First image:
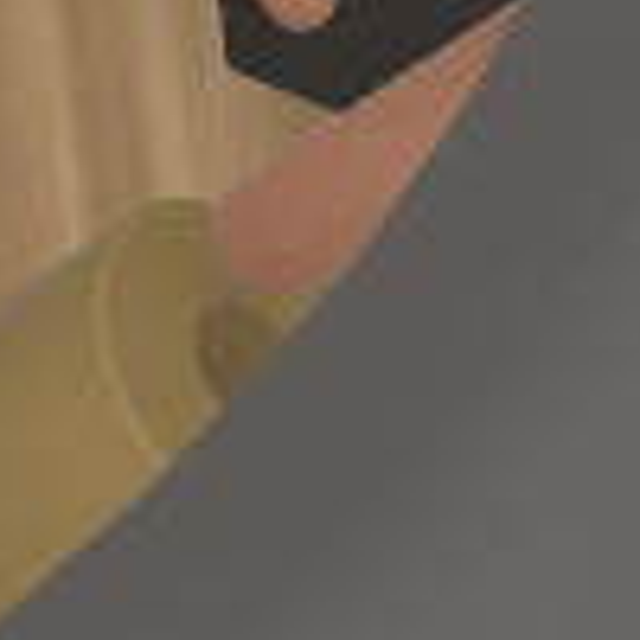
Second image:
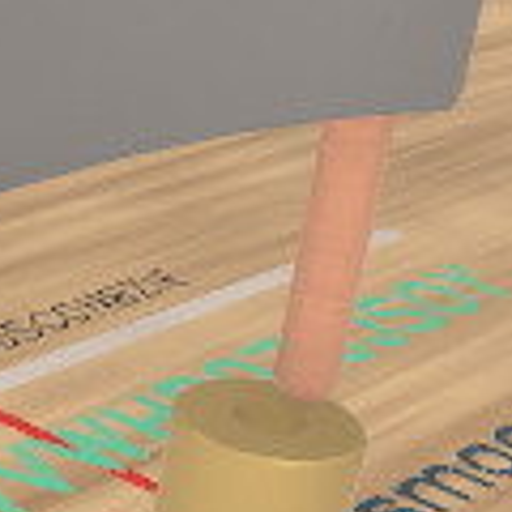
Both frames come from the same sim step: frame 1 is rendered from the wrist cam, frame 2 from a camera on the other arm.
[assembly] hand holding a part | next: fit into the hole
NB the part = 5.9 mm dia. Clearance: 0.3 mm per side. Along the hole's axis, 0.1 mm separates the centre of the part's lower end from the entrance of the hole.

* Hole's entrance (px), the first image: [249, 364]
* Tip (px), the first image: [233, 260]
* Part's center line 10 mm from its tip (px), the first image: [382, 167]
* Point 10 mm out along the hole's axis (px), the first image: [403, 275]
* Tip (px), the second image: [301, 400]
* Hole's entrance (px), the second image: [270, 418]
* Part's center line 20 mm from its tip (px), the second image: [346, 183]
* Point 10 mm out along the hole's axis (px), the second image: [291, 310]
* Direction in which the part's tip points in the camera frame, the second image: [-0.15, 0.85, 0.50]
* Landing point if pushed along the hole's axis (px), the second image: [300, 402]
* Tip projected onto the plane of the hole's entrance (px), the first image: [231, 261]
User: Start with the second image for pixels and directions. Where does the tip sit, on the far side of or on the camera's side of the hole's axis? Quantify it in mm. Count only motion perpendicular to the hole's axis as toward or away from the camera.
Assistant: Far side, 5 mm
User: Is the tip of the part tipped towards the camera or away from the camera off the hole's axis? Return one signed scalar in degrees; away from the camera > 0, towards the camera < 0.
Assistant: 0
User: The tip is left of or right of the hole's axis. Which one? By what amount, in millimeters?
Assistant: Right, 2 mm
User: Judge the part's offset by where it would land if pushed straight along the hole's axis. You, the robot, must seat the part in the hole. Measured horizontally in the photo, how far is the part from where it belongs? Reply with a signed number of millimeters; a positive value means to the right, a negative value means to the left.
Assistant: +2 mm
